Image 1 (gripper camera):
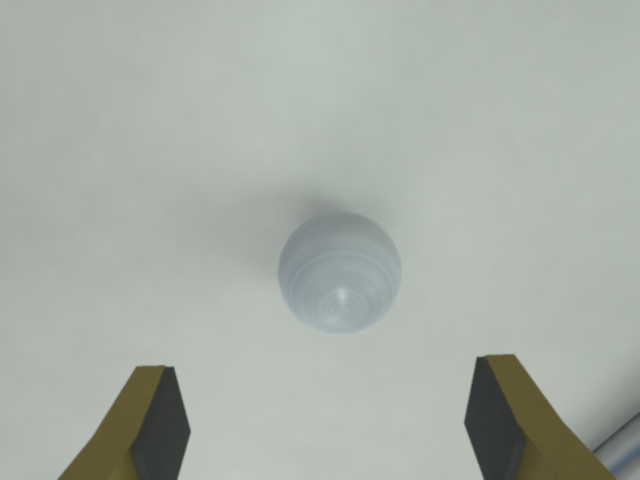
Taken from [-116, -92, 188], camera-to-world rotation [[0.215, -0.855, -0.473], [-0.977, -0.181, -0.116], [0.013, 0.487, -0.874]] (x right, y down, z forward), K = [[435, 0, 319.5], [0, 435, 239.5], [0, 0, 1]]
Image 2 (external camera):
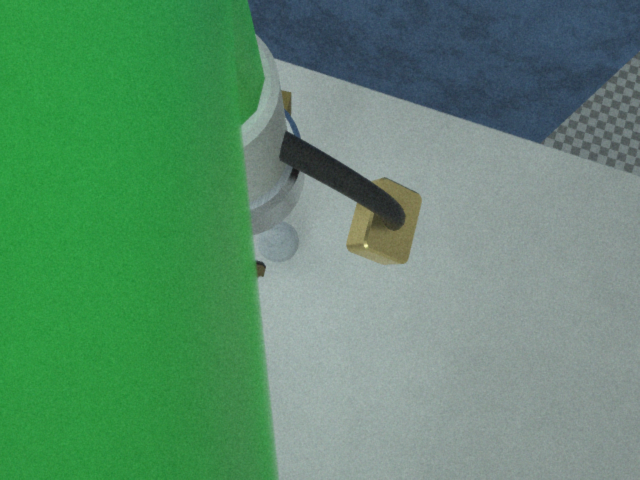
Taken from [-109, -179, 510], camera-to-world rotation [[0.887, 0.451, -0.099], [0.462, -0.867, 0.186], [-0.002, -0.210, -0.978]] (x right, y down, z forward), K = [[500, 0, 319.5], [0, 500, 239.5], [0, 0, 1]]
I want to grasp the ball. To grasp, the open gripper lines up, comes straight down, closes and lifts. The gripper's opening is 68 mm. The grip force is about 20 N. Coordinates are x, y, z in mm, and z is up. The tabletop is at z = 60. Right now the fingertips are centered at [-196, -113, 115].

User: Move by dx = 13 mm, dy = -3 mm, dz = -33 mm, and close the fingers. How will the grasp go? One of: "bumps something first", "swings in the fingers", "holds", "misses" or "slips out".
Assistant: holds
